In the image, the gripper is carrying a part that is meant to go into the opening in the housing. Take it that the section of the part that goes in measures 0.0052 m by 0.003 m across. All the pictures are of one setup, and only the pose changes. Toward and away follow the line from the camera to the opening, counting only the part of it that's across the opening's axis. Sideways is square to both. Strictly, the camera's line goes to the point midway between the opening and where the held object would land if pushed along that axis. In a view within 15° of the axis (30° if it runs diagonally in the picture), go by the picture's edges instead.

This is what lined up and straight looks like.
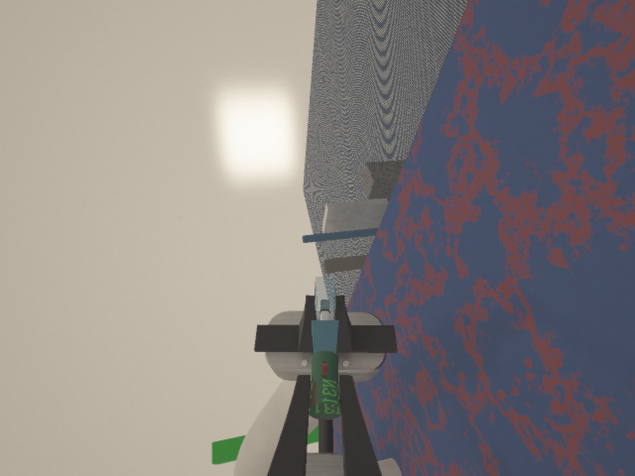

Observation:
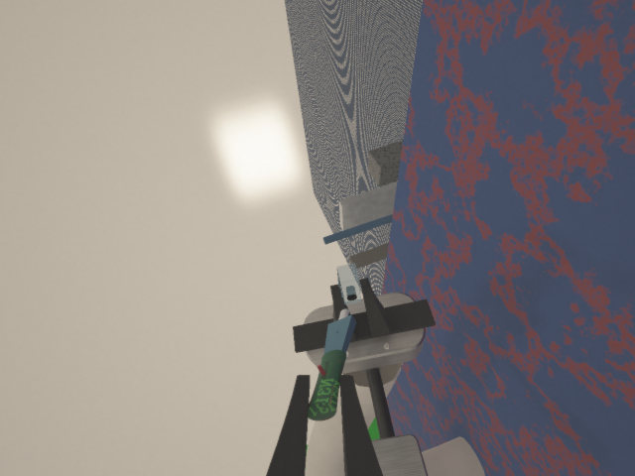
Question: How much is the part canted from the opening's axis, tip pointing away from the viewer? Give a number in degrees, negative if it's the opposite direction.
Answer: 0
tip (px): (345, 311)
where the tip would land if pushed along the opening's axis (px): (344, 305)
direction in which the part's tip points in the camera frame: [0.21, -0.31, 0.93]

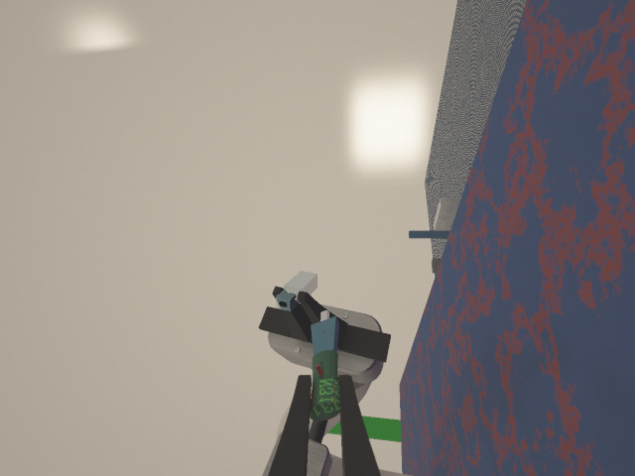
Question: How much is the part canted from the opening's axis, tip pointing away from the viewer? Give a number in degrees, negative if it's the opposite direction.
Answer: 15
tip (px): (325, 312)
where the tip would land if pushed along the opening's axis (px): (326, 310)
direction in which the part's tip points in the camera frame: [0.02, -0.29, 0.96]

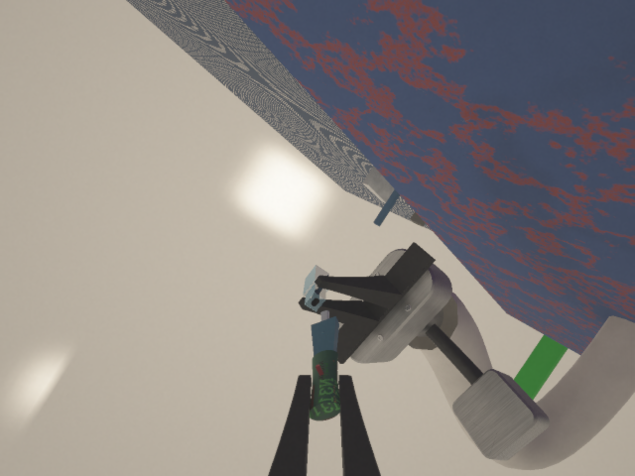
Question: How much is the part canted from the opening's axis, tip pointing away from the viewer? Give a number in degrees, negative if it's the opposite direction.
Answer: 0
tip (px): (325, 312)
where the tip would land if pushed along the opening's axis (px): (325, 308)
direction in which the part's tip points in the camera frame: [0.02, -0.29, 0.96]

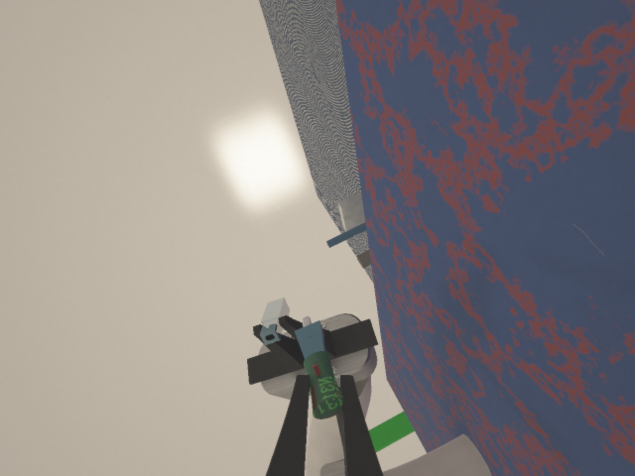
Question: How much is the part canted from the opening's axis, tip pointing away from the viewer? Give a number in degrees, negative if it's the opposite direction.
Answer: 6
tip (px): (305, 319)
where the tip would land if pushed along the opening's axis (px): (306, 313)
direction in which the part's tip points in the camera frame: [-0.16, -0.22, 0.96]

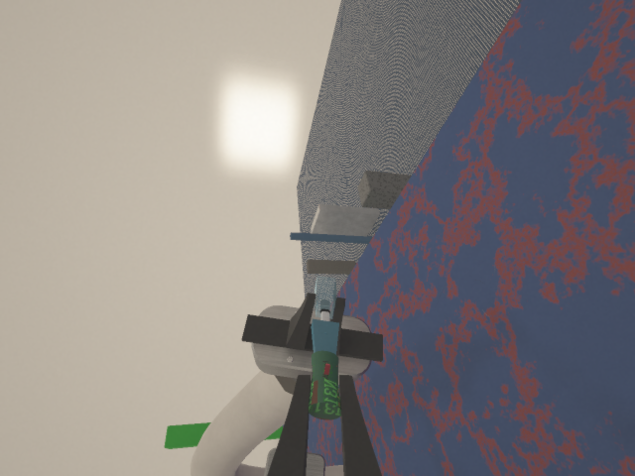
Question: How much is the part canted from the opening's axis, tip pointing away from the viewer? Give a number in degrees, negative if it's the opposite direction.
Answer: 0
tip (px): (325, 313)
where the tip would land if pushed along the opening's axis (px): (325, 312)
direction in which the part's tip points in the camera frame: [0.03, -0.28, 0.96]

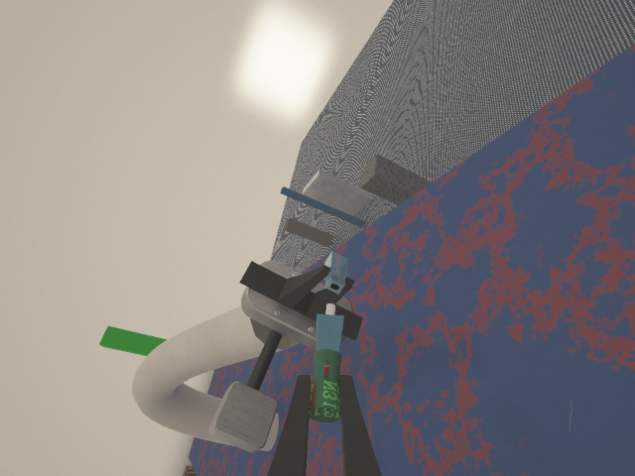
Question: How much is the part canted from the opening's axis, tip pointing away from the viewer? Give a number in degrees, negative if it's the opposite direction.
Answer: 0
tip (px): (330, 305)
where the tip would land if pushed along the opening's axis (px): (332, 285)
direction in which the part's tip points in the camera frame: [0.08, -0.38, 0.92]

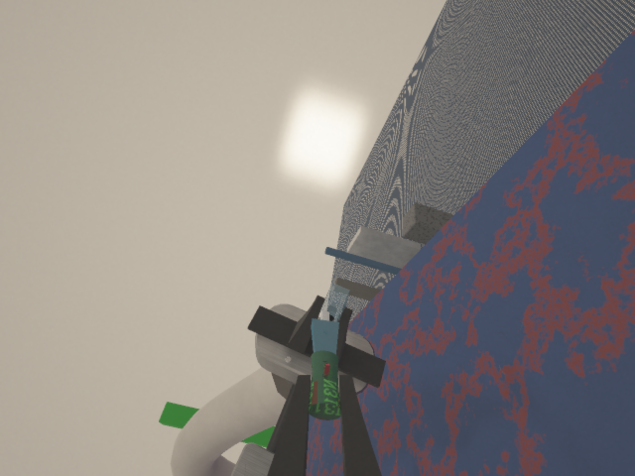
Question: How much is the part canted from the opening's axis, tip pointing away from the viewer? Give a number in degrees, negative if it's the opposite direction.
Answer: -1
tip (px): (325, 312)
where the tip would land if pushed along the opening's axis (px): (325, 311)
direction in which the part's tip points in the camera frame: [0.02, -0.29, 0.96]
